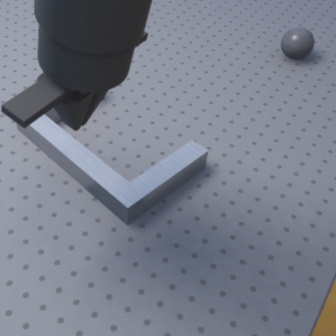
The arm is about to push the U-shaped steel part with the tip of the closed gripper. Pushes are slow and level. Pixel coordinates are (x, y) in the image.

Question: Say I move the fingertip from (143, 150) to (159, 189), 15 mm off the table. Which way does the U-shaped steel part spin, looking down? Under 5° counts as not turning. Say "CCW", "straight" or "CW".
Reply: CW
